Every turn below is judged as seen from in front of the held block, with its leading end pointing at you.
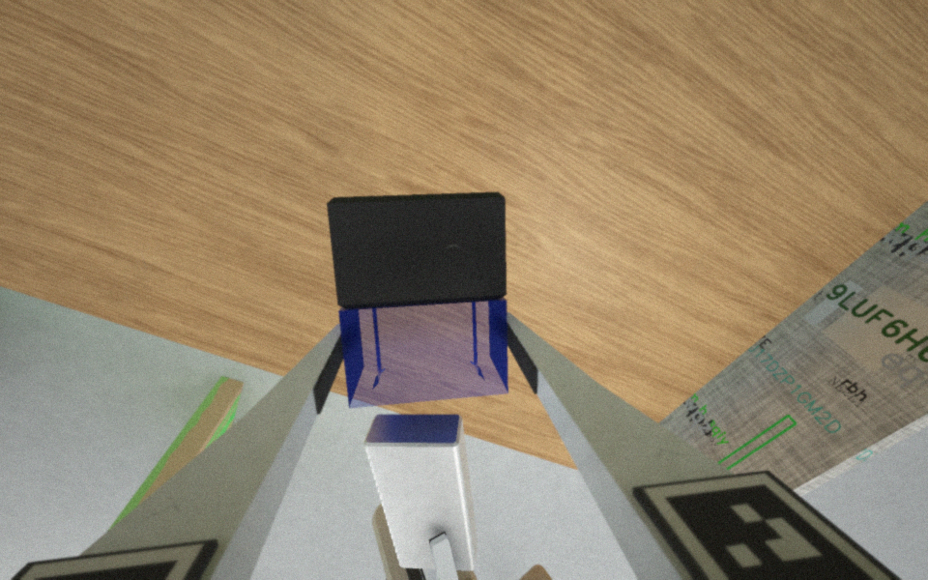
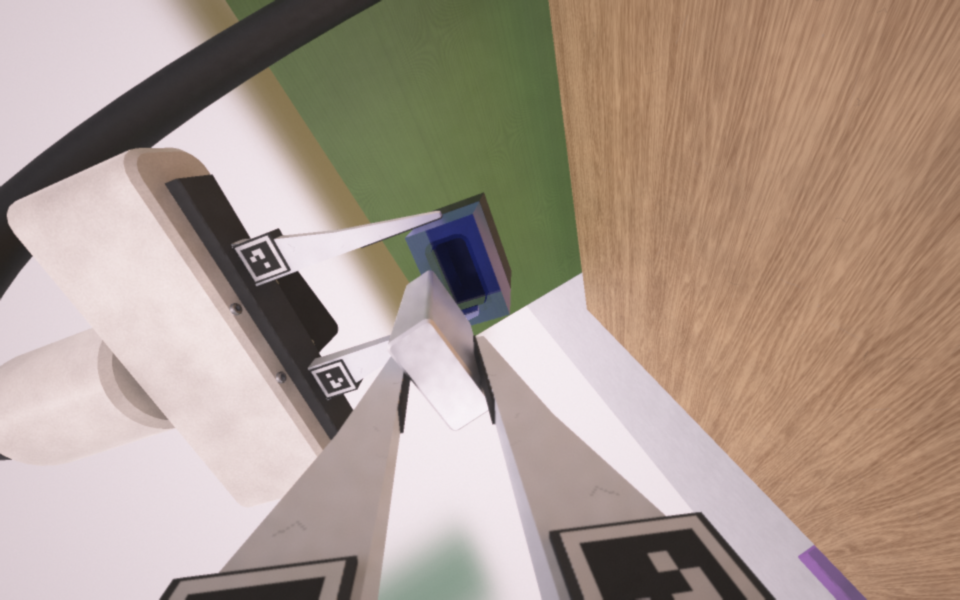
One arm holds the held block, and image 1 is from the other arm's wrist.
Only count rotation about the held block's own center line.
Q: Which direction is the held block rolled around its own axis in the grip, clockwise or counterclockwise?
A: clockwise
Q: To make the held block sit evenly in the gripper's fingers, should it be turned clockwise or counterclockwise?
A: counterclockwise
